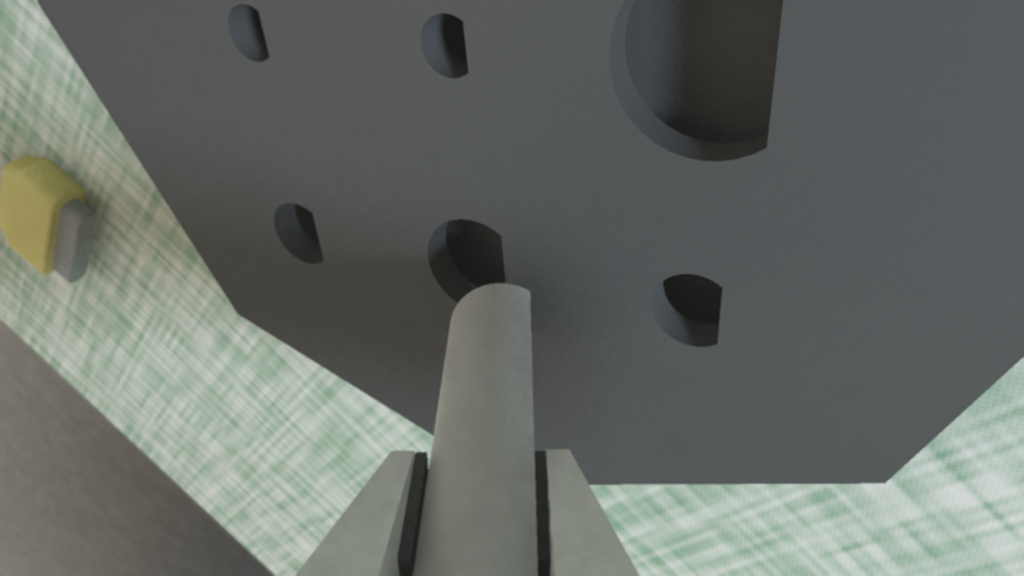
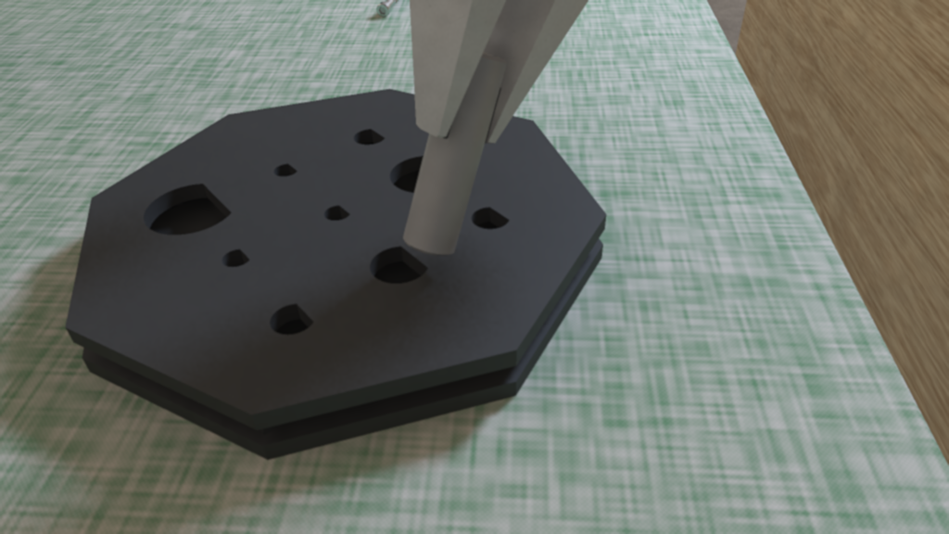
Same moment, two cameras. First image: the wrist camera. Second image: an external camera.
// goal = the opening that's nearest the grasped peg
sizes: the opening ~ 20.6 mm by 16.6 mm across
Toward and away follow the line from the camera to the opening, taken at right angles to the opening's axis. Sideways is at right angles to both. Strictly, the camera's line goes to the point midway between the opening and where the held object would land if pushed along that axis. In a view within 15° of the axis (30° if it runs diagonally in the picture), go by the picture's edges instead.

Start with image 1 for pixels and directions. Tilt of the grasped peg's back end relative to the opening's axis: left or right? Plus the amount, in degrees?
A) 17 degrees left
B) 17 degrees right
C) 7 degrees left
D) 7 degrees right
B

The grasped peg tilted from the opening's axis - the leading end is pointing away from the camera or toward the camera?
Away

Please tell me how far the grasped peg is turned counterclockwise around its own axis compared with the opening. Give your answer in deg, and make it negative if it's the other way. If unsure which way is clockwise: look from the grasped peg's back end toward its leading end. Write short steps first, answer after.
Across its leading end, its midline runs from x=467, y=325 to x=535, y=324
Matched to the opening, that would run from x=467, y=326 to x=535, y=323
So it's rolled about 2° clockwise
So: -2
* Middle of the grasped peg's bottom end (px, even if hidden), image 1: x=501, y=324
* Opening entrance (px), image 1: x=474, y=268
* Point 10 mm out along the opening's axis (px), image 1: x=448, y=296
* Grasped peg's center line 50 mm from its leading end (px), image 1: x=493, y=535
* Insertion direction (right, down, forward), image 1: [0.44, -0.52, 0.74]
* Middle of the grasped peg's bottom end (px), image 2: x=428, y=246
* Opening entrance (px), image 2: x=399, y=264
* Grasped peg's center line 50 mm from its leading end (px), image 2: x=467, y=101
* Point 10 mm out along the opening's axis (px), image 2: x=396, y=241
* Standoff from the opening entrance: 7.0 mm
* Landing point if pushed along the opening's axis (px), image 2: x=430, y=262
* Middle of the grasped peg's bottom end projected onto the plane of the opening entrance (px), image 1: x=518, y=304
